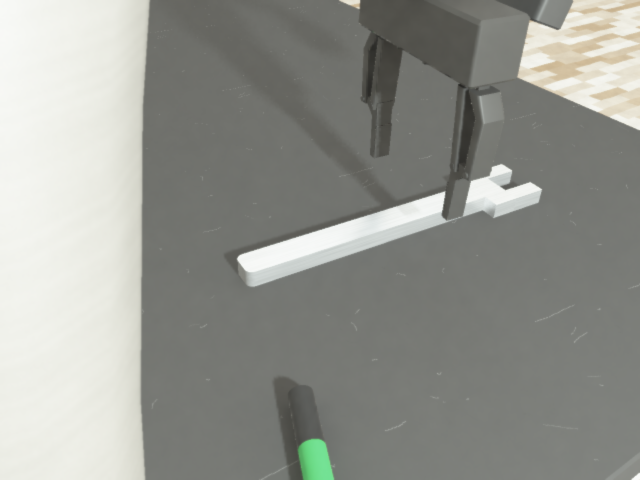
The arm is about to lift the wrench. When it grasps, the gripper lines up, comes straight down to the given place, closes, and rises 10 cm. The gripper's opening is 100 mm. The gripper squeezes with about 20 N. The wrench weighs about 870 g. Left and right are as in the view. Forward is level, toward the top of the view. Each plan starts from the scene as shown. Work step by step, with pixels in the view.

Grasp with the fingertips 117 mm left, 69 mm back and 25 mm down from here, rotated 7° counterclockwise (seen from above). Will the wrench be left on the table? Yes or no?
Open fingertips: [236, 223] and [302, 291]
Their height above the table: 19 mm
Way in: clear.
Between the pads: nothing. They close 5 mm short of it.
Answer: Yes

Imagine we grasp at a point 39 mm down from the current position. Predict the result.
Open fingertips: [378, 194] and [442, 253]
Their height above the table: 6 mm
Way in: clear.
The fingers overlap it by 9 mm from their tips.
Width at the pads: 24 mm
Once gripped, the pads press on it head-on.
Weight: about 870 g
Center of mass: [408, 218], 2 mm horizontally from the middle of where it's gripped
The pads can hold that.
Answer: It's held firmly, and lifts cleanly.

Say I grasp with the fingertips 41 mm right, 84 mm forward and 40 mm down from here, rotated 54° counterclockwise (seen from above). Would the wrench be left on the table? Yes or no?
Open fingertips: [389, 169] and [493, 180]
Their height above the table: 5 mm
Way in: a finger hits the wrench at [494, 168].
Answer: Yes
